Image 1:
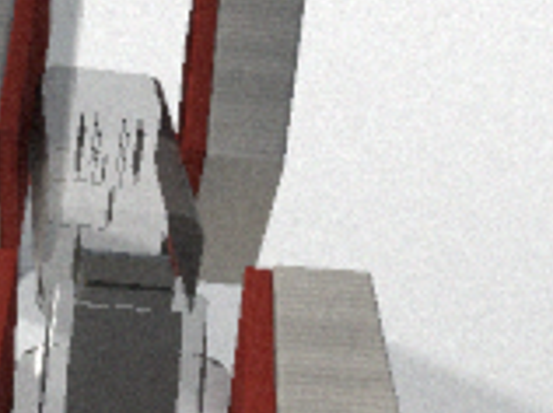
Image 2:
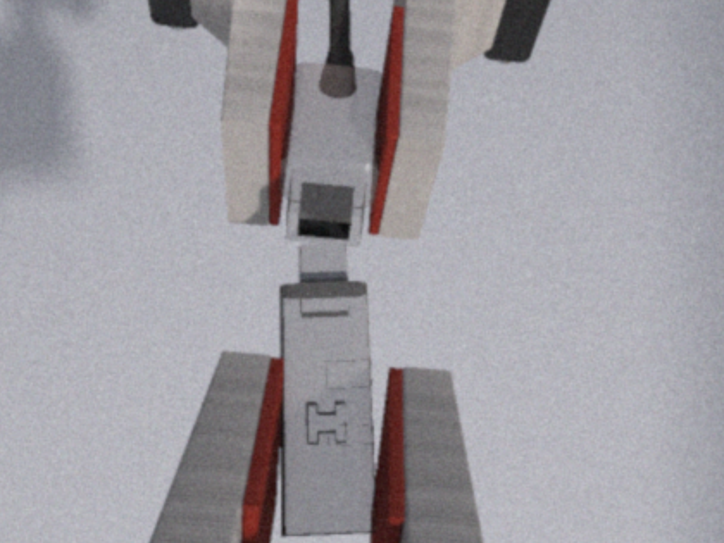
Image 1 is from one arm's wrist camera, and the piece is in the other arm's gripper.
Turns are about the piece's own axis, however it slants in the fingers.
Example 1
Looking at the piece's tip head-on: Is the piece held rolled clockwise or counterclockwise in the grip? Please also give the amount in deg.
clockwise, 2°
